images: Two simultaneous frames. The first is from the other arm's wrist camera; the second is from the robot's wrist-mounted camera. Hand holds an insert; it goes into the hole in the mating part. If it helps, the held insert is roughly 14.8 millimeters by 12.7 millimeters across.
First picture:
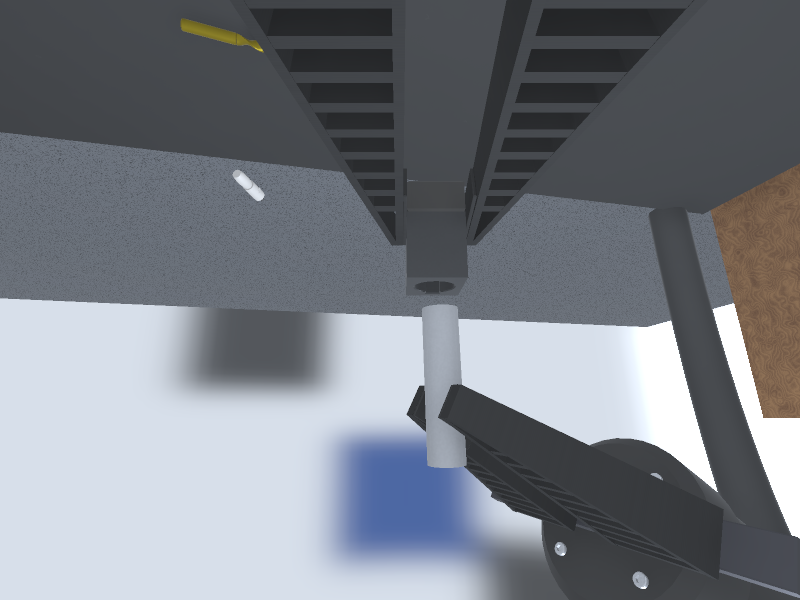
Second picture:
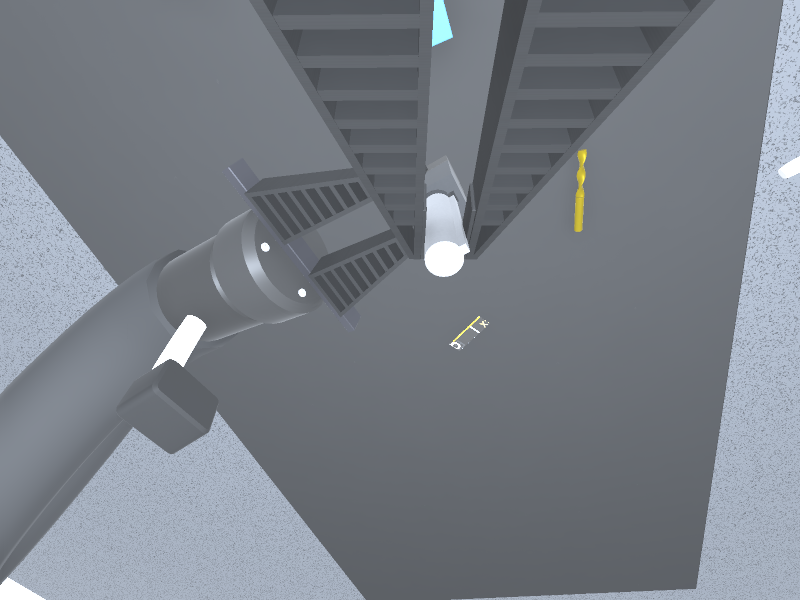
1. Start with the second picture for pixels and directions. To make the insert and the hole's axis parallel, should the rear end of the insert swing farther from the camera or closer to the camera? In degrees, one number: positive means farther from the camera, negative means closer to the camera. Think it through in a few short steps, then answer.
Tip at [437, 207]
50 mm back along its center line: [444, 256]
If it were straight, that would be at [445, 259]
The difference has a component of 2.8 px closer to the camera
At about 2.73 px/mm, that's 2.8 / 2.73 = 1.0 mm
Its rear end leans asin(1.0 / 50) = 1° that way, so its tip points farther from the camera
Answer: 1

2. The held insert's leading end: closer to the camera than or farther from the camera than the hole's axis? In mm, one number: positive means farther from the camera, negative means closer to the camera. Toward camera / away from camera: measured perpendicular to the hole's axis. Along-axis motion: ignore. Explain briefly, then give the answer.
The second picture: tip at [437, 207], hole at [437, 206]
The first picture: tip at [439, 308], hole at [434, 287]
Let g be the gap along the axis, d the offset away from the second picture's camera, and s the offset to the right in the second picture
s ≈ 0.3 mm
In the second picture it looks 0.7 mm out along the axis: 0.33 g + 0.94 d = 0.7
In the first picture it looks 7.7 mm out along the axis: 0.96 g - 0.11 d + 0.24 s = 7.7
Solving: g = 7.7 mm, d = -2.0 mm
Answer: -2.0

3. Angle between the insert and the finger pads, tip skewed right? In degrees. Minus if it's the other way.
1

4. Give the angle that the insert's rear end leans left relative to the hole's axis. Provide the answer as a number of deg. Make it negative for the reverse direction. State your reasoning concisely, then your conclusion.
Tip at [437, 207]
50 mm back along its center line: [444, 256]
If it were straight, that would be at [445, 259]
The difference has a component of 1.4 px left
At about 3.07 px/mm, that's 1.4 / 3.07 = 0.5 mm
Its rear end leans asin(0.5 / 50) = 1° that way, so its tip points right
Answer: 1
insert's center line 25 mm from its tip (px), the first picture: [443, 380]
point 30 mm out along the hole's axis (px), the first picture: [436, 372]
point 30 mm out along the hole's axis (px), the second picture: [440, 232]
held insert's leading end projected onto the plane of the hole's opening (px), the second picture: [437, 202]
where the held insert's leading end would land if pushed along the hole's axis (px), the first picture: [439, 287]
